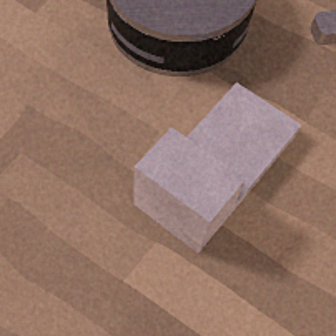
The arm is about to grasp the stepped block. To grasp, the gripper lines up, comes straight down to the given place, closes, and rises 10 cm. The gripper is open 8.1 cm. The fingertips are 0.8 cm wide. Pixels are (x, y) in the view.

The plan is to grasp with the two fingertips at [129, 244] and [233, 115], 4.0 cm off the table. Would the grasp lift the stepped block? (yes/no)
yes
